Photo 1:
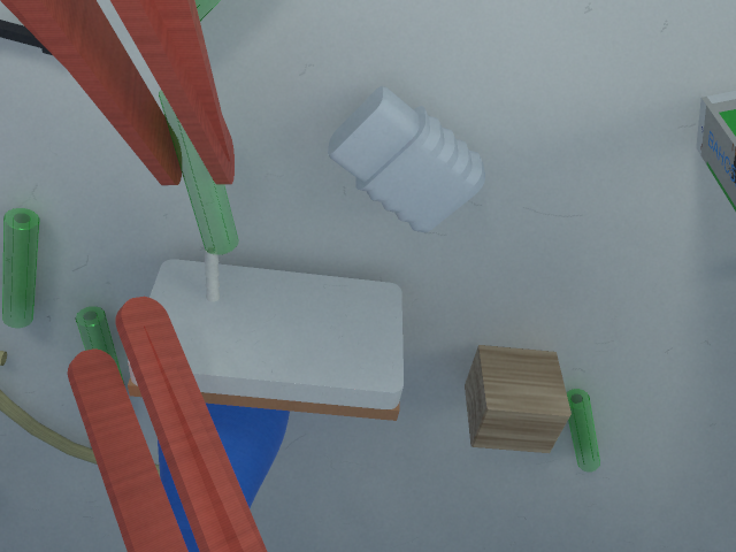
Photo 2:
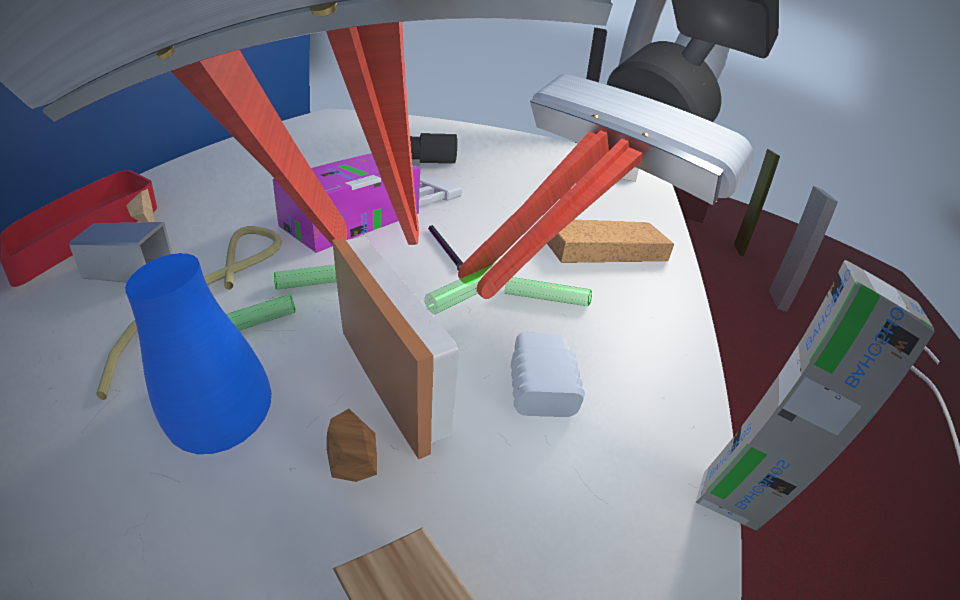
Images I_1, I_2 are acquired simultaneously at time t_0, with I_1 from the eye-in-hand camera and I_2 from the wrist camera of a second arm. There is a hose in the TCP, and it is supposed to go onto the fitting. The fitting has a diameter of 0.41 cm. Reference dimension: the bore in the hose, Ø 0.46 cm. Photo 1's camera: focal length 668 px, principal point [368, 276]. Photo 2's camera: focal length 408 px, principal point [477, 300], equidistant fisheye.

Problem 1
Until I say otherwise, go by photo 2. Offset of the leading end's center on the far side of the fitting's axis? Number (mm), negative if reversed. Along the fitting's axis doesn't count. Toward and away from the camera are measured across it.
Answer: -2.5
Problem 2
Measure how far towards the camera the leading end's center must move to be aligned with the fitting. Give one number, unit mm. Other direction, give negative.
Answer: -2.5
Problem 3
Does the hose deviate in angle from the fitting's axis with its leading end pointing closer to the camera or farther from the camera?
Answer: closer
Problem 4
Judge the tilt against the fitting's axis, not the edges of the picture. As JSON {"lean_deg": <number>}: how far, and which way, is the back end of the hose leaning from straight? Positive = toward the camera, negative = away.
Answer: {"lean_deg": -8}
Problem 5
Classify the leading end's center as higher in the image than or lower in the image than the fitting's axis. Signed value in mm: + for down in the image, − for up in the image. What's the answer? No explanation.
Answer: 1.9
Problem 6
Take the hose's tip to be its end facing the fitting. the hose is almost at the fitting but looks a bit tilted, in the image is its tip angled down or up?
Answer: its tip is angled down.
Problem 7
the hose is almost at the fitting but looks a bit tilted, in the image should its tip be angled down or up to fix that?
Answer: its tip should be angled up.
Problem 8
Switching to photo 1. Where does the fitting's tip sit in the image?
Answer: [211, 250]
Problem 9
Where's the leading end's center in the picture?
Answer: [221, 244]
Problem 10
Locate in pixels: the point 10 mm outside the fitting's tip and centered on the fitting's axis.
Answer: [210, 223]
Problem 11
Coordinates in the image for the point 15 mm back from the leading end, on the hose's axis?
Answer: [210, 201]
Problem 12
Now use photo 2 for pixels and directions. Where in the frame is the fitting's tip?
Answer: [421, 302]
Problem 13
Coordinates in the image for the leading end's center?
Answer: [430, 304]
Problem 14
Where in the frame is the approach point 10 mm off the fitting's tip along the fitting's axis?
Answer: [441, 296]
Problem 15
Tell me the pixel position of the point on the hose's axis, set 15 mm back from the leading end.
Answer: [456, 292]
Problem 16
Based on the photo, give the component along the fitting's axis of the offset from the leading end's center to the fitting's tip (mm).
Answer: 2.8
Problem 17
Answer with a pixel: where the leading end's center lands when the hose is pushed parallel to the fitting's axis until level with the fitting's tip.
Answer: [425, 306]
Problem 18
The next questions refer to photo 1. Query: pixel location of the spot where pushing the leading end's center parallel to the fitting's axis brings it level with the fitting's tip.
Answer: [221, 251]
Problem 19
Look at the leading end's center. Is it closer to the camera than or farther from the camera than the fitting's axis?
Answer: closer
